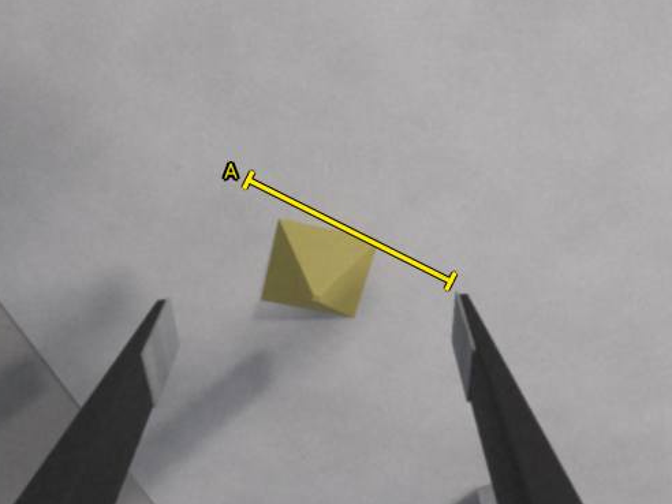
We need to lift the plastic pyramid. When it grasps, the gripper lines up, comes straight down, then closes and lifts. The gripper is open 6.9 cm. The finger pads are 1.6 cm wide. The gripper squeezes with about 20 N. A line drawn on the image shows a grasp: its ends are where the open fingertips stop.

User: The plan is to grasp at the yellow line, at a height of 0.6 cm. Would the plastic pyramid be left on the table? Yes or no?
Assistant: Yes
